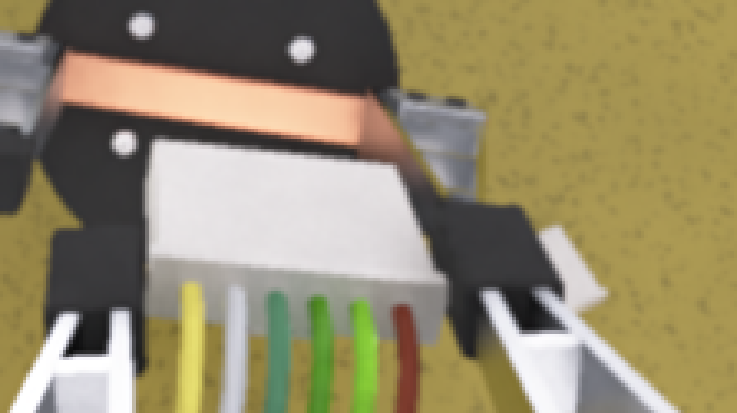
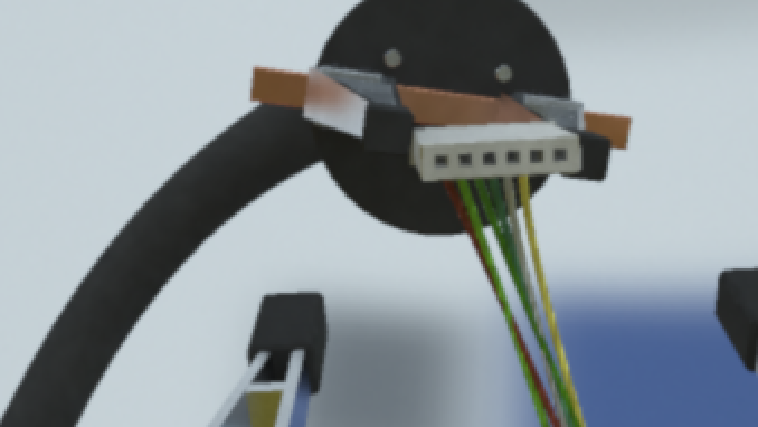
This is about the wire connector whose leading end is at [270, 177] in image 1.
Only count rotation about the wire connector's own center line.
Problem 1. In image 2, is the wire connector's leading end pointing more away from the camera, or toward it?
Toward
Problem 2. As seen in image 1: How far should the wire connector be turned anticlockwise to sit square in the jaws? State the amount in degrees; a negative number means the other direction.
11
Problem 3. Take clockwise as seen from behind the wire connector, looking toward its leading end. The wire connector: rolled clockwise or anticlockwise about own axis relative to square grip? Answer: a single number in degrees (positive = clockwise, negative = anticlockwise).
11
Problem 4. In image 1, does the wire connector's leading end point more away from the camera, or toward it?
Away
